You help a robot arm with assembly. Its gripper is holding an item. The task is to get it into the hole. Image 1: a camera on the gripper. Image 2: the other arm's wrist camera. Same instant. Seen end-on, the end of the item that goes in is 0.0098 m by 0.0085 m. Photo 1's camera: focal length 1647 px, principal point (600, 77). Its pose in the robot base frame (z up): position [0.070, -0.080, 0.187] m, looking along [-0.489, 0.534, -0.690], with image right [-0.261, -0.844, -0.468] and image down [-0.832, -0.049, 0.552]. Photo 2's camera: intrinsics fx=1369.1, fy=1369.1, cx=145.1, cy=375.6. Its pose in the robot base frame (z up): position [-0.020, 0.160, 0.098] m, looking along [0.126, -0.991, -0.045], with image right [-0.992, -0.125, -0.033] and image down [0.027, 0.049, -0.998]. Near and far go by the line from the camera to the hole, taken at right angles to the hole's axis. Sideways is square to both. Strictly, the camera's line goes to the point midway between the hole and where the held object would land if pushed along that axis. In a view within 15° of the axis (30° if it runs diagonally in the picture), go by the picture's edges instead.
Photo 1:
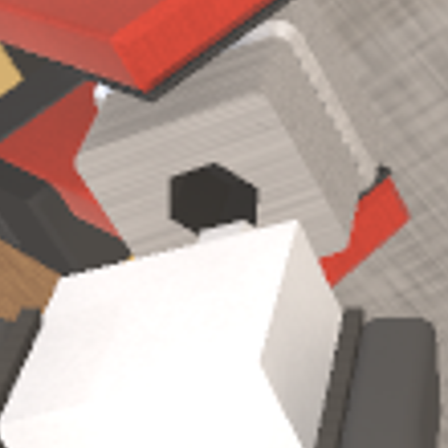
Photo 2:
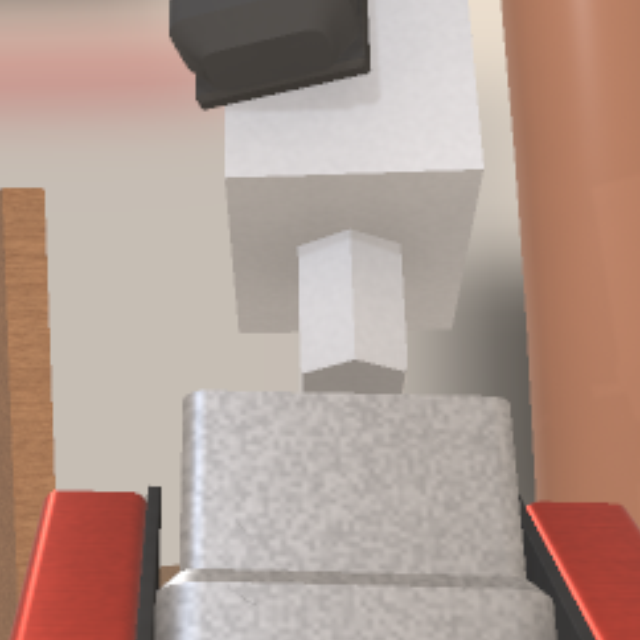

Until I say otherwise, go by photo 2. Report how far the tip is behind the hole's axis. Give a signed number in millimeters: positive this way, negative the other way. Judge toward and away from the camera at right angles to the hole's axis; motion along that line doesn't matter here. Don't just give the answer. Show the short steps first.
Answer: Photo 2: tip at (353, 385), hole at (330, 461)
Photo 1: tip at (238, 254), hole at (213, 203)
Let g be the gap along the axis, d the offset away from photo 2's camera, and s the offset to the right in photo 2
s ≈ 2.0 mm
In photo 2 it looks 6.1 mm out along the axis: 0.92 g - 0.39 d = 6.1
In photo 1 it looks 4.3 mm across the axis (right is positive): 0.8 d + 0.59 s = 4.3
Solving: g = 8.3 mm, d = 3.9 mm
Answer: 3.9

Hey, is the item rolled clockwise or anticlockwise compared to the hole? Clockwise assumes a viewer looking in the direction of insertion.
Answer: Clockwise

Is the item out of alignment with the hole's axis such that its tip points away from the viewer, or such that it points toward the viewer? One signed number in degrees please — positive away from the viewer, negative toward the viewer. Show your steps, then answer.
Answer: Tip at (353, 385)
30 mm back along its center line: (341, 88)
If it were straight, that would be at (341, 88)
The difference has a component of 0.0 px away from the viewer
At about 6.91 px/mm, that's 0.0 / 6.91 = 0.0 mm
Its back end leans asin(0.0 / 30) = 0° that way
Answer: 0

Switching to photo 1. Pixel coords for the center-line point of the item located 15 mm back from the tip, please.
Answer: (210, 343)

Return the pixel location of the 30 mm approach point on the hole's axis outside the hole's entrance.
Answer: (151, 380)

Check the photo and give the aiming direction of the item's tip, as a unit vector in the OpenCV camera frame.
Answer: [0.00, -0.51, 0.86]

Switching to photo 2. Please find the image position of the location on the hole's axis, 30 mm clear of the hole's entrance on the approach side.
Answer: (320, 138)

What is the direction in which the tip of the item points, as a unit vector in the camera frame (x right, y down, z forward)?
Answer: [-0.03, 0.90, -0.44]

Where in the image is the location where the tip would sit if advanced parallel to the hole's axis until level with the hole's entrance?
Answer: (356, 480)

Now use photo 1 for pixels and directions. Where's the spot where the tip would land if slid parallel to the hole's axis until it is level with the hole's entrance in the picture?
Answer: (252, 210)

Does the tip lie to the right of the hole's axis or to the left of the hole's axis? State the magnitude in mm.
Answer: 4.4 mm right

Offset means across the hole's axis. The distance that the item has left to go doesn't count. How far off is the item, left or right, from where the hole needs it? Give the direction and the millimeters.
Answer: 4.4 mm right
